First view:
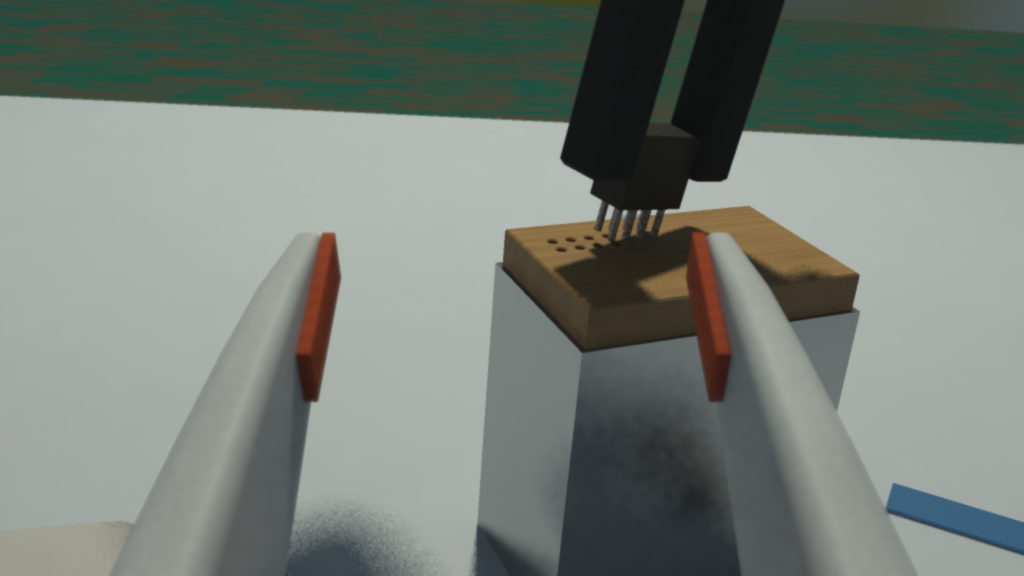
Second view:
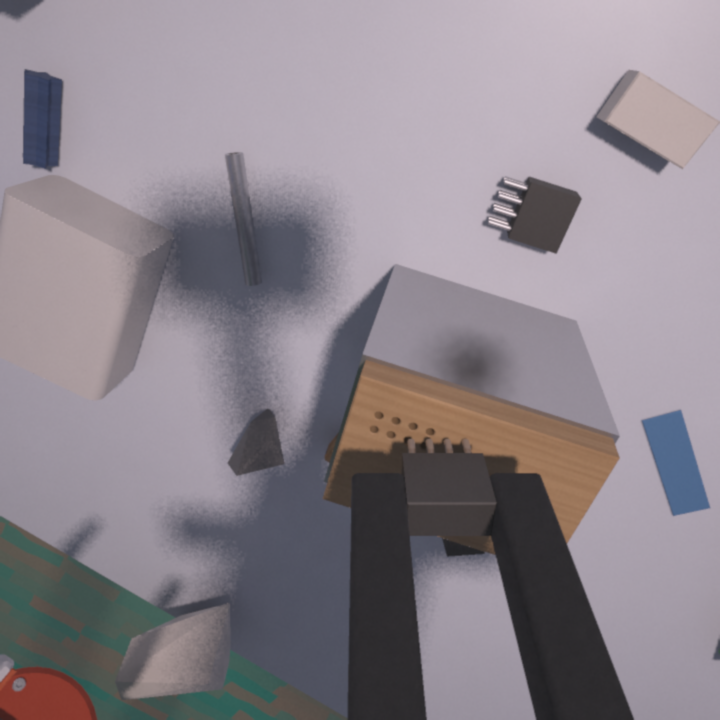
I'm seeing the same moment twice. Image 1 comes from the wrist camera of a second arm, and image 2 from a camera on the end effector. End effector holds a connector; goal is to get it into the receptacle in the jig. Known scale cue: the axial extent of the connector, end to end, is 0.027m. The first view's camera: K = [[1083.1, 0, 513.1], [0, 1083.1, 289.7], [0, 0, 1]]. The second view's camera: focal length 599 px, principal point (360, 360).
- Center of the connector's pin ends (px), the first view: (625, 233)
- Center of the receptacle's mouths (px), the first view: (584, 242)
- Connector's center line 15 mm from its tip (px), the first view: (642, 177)
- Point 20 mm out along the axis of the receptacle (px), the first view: (592, 166)
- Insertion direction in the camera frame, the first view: [-0.07, 0.90, 0.43]
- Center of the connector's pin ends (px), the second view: (437, 448)
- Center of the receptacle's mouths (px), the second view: (401, 431)
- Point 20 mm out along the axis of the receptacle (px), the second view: (393, 475)
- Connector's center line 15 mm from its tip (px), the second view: (444, 485)
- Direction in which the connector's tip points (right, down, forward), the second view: [0.00, -0.51, 0.86]
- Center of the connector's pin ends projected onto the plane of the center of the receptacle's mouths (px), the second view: (437, 445)
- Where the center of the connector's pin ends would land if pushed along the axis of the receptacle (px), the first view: (625, 239)
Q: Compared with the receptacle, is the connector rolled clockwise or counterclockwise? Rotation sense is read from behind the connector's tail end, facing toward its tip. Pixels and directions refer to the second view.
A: Counterclockwise
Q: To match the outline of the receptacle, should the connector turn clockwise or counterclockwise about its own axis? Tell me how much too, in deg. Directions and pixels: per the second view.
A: 15° clockwise
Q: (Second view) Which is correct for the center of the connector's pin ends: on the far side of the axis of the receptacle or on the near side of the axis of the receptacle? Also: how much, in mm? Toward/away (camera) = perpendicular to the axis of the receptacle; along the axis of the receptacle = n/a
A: 2.9 mm to the far side
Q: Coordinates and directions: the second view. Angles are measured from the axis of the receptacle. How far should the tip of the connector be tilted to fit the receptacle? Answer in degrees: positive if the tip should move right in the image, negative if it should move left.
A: +10°
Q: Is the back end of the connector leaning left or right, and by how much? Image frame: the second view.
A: Right, 10°
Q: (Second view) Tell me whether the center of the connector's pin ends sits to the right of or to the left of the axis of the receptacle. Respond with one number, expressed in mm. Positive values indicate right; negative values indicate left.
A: 10.7
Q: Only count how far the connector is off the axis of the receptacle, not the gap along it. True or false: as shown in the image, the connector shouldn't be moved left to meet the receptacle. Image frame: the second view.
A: False
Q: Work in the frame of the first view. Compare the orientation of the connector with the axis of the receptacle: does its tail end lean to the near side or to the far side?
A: Far side
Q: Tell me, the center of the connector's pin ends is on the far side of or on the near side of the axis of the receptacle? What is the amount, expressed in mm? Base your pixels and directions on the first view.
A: 4.9 mm to the far side
